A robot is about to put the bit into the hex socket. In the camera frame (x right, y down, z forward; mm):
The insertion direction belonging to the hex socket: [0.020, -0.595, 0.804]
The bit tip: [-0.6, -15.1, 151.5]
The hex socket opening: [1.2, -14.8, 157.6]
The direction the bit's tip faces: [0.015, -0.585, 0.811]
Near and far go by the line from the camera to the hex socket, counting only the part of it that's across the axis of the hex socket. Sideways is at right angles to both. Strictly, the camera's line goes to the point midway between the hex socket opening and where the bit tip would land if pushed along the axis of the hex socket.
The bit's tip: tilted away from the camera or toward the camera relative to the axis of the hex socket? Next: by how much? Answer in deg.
away, 1°
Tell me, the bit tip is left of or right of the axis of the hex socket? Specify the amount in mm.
left, 2 mm
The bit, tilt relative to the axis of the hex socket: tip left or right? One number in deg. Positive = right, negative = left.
0
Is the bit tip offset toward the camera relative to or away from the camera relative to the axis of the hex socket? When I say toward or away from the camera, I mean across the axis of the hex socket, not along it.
toward
